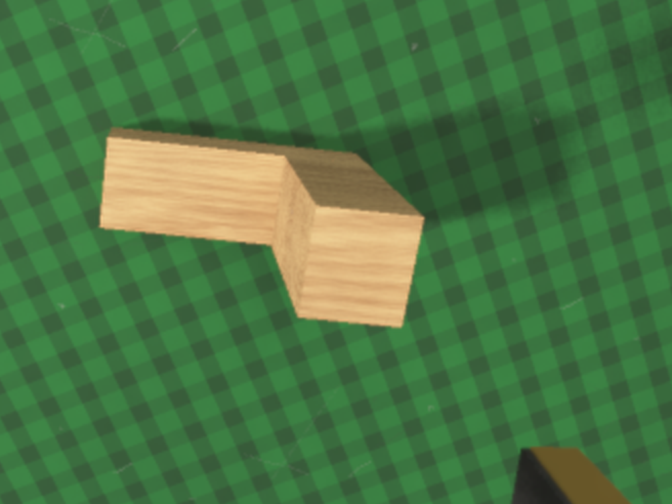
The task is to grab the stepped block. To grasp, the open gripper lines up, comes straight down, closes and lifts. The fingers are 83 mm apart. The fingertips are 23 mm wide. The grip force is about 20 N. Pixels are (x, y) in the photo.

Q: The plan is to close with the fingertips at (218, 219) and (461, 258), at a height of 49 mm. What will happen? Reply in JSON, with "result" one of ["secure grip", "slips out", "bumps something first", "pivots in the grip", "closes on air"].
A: {"result": "secure grip"}
